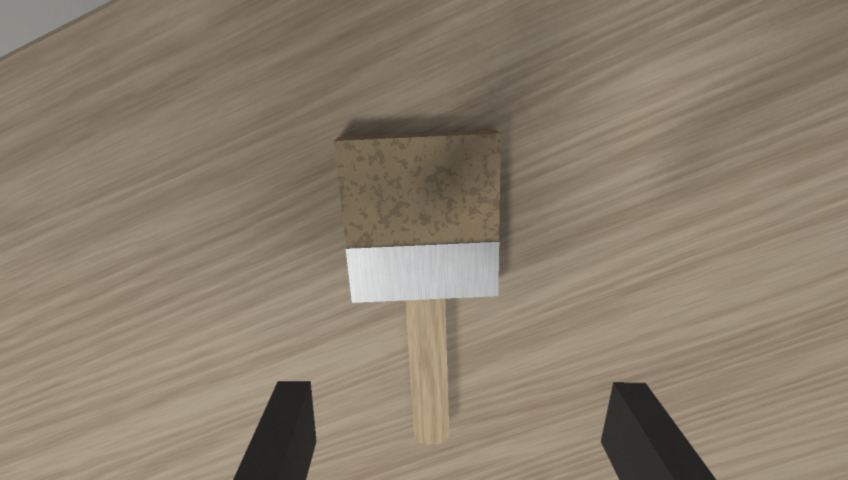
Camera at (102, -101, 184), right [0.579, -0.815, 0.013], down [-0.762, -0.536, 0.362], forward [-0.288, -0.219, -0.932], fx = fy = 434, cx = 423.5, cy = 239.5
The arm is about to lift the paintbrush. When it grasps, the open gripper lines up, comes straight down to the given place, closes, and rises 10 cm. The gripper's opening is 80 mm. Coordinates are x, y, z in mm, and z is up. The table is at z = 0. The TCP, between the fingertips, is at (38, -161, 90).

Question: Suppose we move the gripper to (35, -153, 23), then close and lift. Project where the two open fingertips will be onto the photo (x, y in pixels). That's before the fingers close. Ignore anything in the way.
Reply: (331, 289) and (523, 290)

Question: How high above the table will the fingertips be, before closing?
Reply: 23 mm

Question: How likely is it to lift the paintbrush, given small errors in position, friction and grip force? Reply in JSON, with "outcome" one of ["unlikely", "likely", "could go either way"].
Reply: {"outcome": "unlikely"}
